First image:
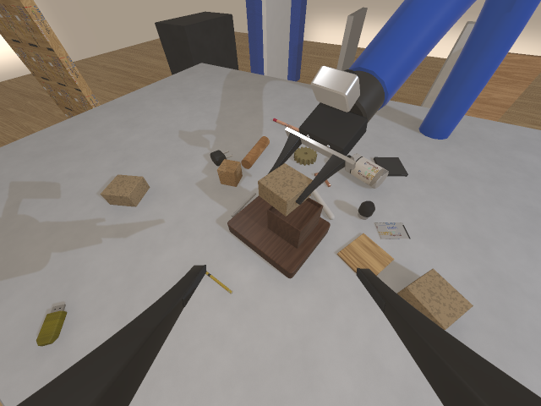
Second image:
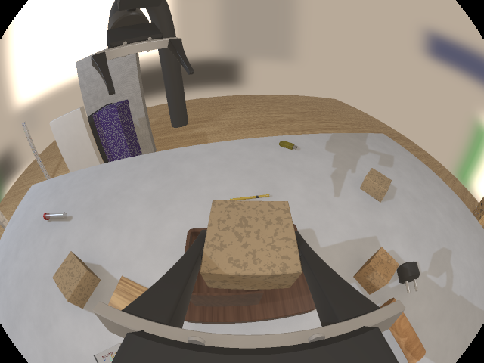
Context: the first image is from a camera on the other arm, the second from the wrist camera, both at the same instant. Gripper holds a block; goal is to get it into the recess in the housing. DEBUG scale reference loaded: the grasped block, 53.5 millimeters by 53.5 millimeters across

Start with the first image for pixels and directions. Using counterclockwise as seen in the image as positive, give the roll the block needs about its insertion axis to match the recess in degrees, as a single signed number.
5.3

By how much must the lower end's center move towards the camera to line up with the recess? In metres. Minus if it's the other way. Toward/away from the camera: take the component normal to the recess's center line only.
+0.0125

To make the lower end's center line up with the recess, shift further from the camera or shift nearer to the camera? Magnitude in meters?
0.0125 m nearer

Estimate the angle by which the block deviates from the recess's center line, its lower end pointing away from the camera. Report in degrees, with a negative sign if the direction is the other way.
0.0
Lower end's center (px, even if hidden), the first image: (284, 195)
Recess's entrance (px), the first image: (295, 207)
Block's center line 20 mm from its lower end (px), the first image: (285, 186)
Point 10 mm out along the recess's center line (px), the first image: (296, 203)
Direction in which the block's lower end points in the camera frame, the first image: [0.01, 0.63, 0.77]
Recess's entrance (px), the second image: (221, 259)
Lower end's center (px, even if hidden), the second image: (249, 255)
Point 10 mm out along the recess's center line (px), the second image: (220, 254)
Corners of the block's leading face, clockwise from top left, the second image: (217, 225), (280, 226), (288, 287), (209, 287)
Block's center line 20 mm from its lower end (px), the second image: (250, 241)
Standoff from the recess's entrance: 0.0089 m
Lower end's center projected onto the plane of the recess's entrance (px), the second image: (248, 260)
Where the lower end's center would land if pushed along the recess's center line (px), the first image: (284, 200)

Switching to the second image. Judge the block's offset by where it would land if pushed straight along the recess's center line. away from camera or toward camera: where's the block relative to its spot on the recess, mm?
toward camera, 1.7 mm
